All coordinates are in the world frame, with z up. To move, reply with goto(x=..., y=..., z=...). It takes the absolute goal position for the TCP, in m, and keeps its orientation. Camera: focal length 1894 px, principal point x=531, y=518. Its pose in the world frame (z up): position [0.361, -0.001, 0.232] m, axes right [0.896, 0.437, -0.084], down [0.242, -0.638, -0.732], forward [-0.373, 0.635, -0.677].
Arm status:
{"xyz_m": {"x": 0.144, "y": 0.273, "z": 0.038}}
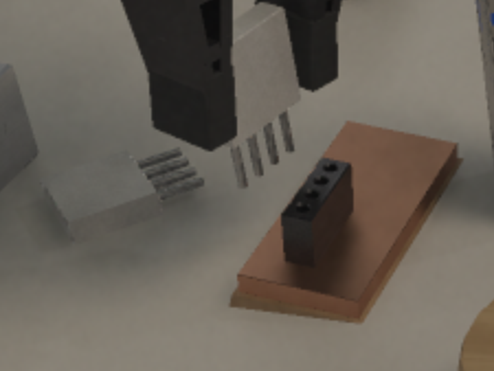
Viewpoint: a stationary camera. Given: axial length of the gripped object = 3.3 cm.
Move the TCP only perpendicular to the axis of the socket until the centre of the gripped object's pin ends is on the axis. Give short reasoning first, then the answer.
Now at {"x": 0.144, "y": 0.273, "z": 0.038}
Move by {"x": 0.011, "y": 0.001, "z": -0.001}
x: 0.144 + 0.011 = 0.155
y: 0.273 + 0.001 = 0.274
z: 0.038 - 0.001 = 0.037
Answer: goto(x=0.155, y=0.274, z=0.037)
